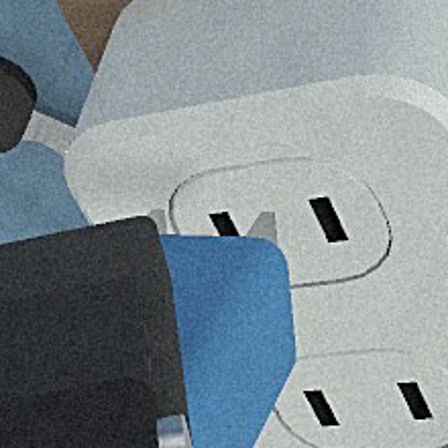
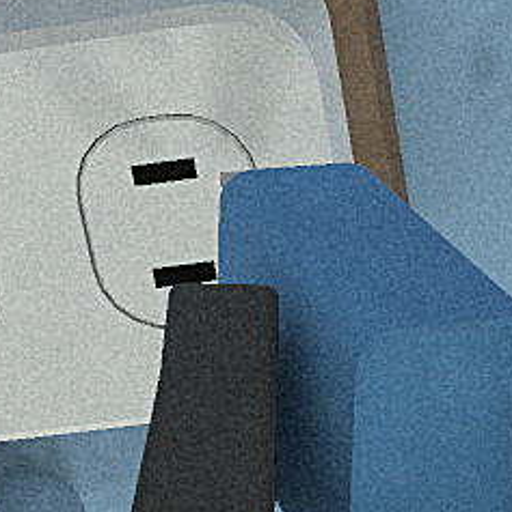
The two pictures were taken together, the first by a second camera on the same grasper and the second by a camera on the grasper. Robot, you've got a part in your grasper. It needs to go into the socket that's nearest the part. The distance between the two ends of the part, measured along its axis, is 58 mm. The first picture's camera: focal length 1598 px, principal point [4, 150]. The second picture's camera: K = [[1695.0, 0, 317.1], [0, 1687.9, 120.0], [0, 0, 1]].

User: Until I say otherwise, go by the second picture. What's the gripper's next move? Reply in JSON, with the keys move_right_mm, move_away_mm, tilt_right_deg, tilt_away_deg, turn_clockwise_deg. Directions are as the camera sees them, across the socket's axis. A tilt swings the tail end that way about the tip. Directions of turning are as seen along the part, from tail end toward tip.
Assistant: {"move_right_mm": -7.9, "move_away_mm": 6.0, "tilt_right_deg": -20, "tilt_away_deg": 8, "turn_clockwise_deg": -11}
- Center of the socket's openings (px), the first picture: [277, 227]
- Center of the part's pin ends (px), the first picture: [216, 234]
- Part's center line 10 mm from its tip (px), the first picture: [189, 272]
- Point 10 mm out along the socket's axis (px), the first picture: [263, 288]
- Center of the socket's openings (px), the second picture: [174, 223]
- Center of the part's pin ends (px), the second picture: [246, 232]
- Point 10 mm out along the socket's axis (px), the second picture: [162, 257]
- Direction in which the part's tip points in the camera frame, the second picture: [-0.31, -0.27, 0.91]
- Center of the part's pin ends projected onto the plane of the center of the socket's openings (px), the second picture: [255, 197]
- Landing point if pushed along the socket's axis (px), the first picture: [233, 170]
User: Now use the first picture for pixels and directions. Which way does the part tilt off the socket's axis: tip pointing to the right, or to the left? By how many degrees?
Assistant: Right, 9°
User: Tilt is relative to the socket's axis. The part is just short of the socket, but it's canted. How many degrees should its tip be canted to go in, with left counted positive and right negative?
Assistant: +9°
